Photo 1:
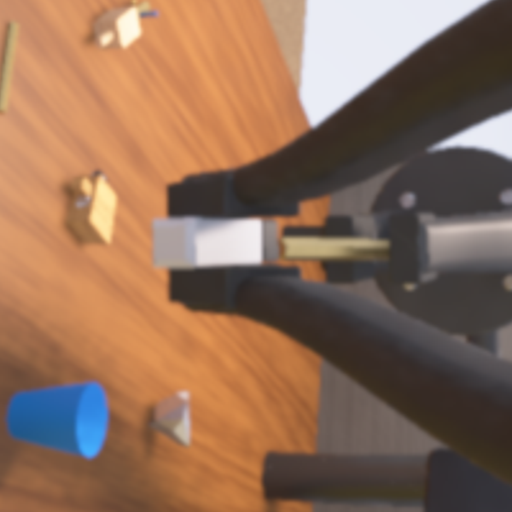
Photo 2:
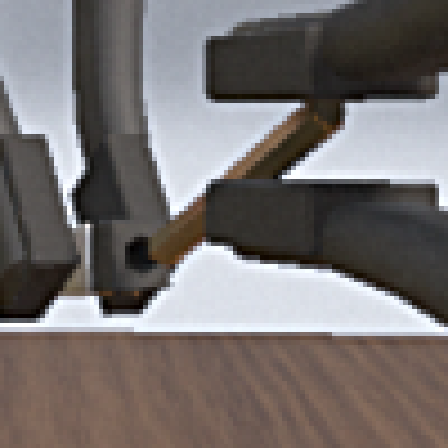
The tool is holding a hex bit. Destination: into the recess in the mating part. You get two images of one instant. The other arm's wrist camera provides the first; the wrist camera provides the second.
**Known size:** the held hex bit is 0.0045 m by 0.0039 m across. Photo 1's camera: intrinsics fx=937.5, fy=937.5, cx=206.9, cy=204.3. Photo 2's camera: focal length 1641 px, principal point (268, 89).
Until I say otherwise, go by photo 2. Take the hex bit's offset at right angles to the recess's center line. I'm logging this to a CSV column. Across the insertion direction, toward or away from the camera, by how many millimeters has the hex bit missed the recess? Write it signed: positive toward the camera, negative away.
1.5
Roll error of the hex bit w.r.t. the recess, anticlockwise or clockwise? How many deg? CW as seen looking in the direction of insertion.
Can't tell exactly from this view: probably between 38° clockwise and 9° clockwise. A closer look or another angle would help.
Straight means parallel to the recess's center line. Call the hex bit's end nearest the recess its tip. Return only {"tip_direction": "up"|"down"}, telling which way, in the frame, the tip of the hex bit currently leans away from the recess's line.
{"tip_direction": "down"}
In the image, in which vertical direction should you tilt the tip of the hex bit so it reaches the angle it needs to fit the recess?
Up
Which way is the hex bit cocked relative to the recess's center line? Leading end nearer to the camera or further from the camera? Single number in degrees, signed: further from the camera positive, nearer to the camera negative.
0
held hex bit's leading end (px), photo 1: (279, 248)
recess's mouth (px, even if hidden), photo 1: (258, 241)
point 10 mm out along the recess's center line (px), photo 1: (281, 241)
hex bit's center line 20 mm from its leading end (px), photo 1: (341, 249)
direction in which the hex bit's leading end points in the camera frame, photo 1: [-0.73, -0.04, -0.68]
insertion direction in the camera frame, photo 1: [-0.50, -0.03, -0.86]
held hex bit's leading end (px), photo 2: (164, 250)
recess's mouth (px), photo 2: (142, 255)
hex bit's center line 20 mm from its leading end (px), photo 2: (238, 187)
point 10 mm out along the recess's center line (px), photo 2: (180, 250)
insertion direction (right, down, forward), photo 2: [-0.51, 0.14, 0.85]
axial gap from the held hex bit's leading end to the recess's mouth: 9.0 mm
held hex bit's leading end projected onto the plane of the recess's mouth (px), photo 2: (130, 255)
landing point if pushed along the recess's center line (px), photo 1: (259, 249)
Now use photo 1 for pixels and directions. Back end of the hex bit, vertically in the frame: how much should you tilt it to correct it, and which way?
2°, up
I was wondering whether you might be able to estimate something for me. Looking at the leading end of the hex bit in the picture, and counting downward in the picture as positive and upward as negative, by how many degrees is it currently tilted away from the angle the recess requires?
-2°
